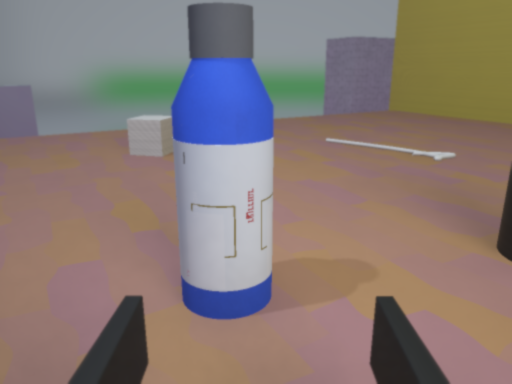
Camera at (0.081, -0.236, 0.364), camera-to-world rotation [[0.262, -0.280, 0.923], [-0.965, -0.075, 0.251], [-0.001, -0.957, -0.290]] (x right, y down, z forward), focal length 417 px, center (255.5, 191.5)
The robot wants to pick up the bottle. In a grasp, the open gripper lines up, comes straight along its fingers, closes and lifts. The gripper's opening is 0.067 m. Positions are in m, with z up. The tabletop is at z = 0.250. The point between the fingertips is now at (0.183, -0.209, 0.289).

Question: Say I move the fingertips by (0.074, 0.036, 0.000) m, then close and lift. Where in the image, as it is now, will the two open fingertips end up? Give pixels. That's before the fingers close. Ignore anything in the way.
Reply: (155, 228) and (295, 229)

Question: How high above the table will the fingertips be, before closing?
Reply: 0.039 m

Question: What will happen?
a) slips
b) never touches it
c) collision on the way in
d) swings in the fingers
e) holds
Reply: e
